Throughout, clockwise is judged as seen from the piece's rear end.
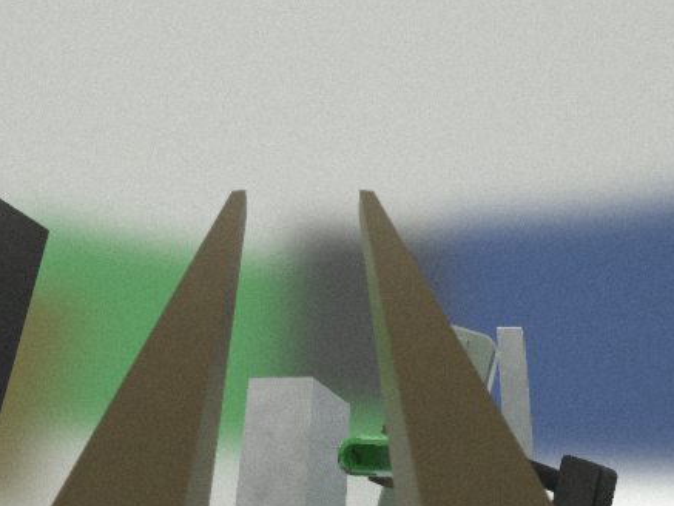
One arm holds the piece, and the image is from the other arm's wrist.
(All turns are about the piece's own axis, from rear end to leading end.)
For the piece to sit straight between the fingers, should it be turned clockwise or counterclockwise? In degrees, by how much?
16.5° counterclockwise
